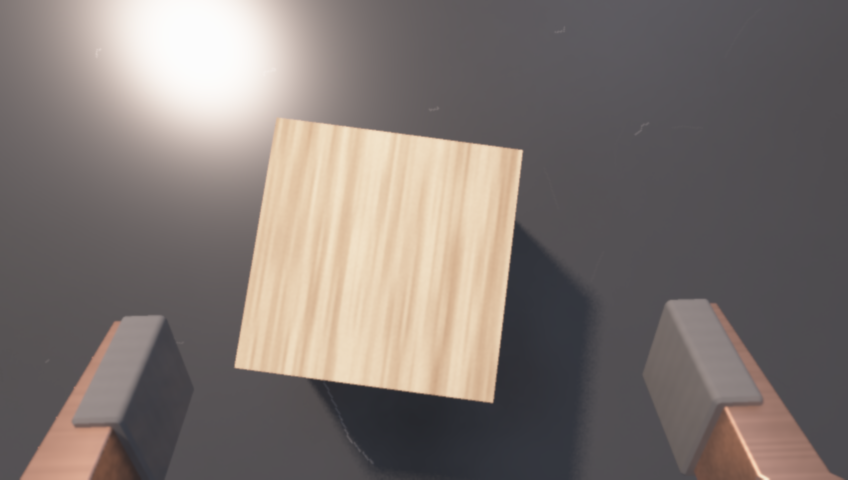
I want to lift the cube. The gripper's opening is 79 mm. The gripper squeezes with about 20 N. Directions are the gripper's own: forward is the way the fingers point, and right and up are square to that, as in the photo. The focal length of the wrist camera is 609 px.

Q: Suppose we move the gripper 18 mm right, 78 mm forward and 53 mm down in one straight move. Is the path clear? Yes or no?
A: No
